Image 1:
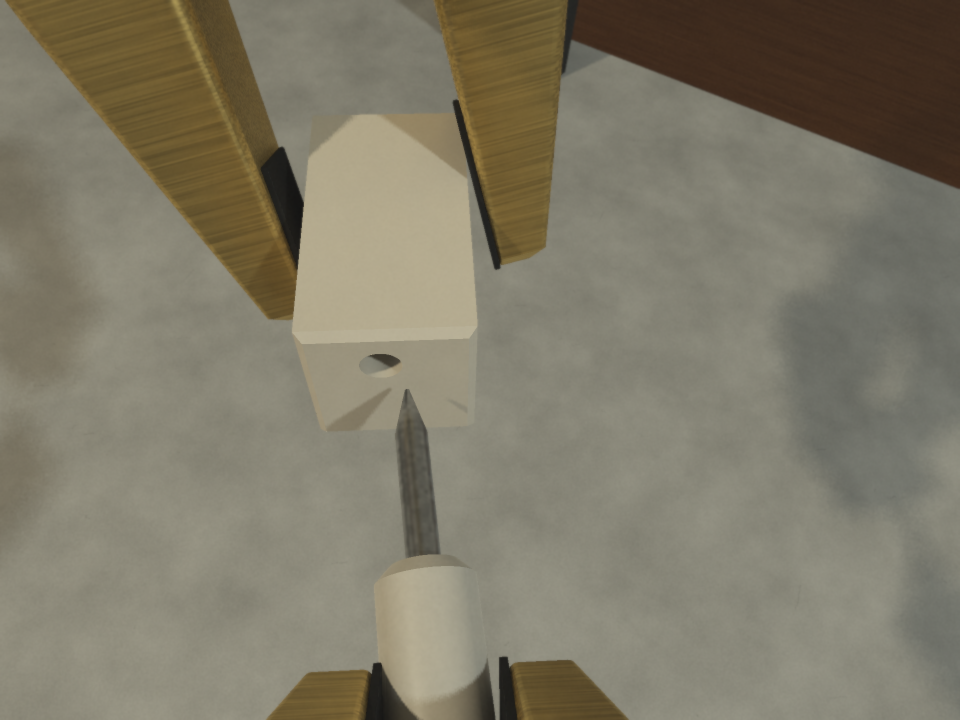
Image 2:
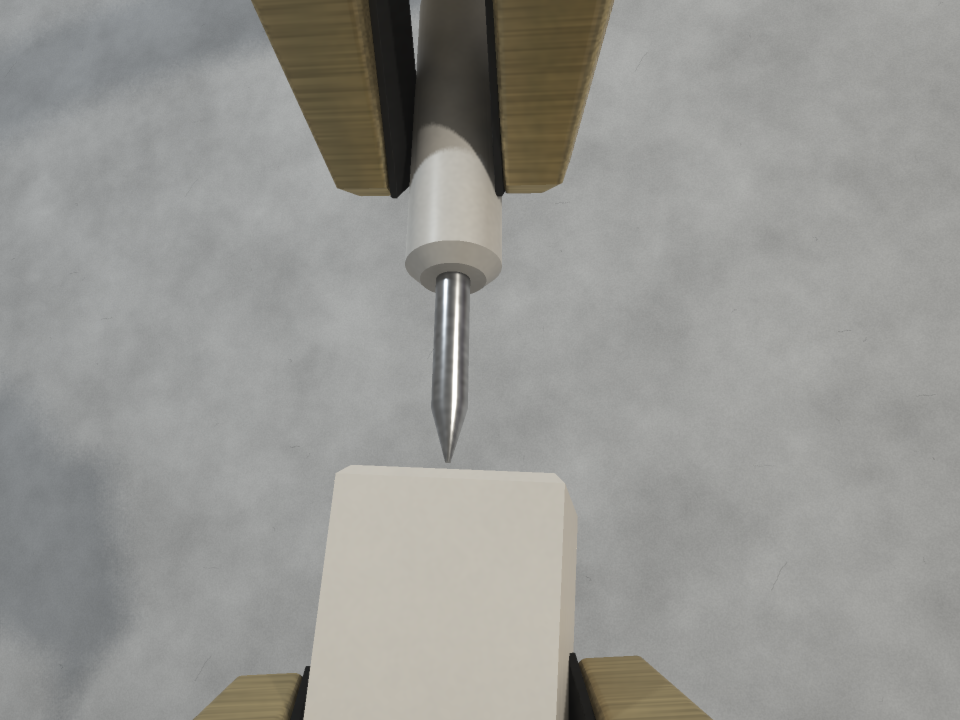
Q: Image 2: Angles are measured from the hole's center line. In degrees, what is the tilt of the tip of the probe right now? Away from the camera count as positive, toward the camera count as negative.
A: -6°
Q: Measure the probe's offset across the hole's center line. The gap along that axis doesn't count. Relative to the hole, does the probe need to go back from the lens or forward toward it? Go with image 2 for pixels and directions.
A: Forward toward the lens, 3.4 mm.
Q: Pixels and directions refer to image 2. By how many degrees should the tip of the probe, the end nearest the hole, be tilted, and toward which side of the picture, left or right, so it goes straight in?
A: 3° to the left
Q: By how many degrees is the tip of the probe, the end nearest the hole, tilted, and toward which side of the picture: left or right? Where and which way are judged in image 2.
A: 3° to the right
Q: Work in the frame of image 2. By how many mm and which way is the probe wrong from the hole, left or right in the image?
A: 2.8 mm left
